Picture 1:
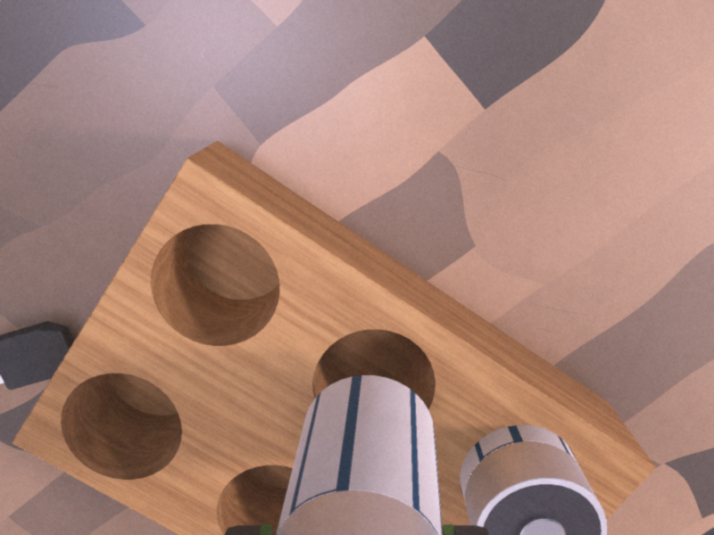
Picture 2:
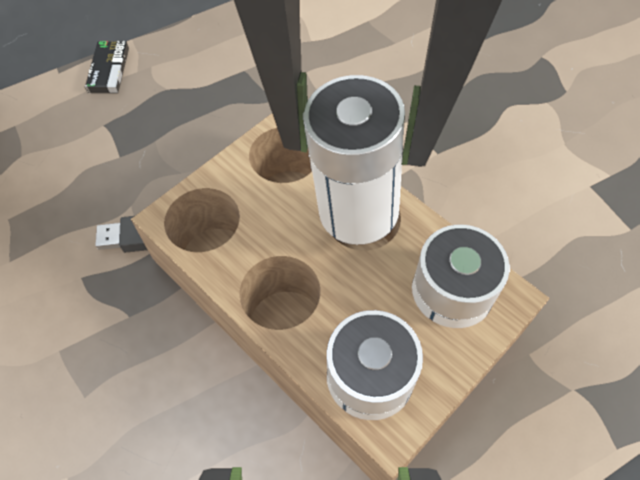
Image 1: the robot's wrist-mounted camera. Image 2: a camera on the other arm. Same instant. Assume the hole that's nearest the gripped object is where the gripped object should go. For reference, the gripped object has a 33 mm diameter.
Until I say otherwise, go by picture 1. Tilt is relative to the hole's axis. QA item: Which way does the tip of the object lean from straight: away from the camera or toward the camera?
The tip leans 2.0° toward the camera.
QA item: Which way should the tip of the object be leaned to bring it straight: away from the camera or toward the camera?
The tip should be leaned 2.0° away from the camera.
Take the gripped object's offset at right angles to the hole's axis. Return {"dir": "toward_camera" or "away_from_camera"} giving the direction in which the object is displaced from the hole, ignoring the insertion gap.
{"dir": "away_from_camera"}
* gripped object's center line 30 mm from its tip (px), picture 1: (362, 511)
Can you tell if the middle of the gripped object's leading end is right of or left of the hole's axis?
left
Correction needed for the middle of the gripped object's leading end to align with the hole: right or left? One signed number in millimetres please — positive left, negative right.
-1.9
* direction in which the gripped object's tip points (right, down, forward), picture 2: [0.08, 0.47, 0.88]
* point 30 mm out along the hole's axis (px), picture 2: (366, 177)
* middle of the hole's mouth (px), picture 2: (362, 217)
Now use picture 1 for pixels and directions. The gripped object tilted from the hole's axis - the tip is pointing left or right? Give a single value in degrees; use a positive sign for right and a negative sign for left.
3.7
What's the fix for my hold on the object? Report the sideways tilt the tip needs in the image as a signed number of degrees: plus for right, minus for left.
-3.7°
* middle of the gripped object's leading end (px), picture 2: (358, 209)
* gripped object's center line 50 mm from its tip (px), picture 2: (354, 133)
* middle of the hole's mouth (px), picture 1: (373, 386)
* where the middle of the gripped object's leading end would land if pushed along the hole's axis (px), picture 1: (367, 404)
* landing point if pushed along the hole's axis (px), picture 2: (357, 227)
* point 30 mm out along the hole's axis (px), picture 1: (377, 446)
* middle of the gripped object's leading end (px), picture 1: (368, 432)
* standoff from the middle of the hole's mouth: 14.4 mm
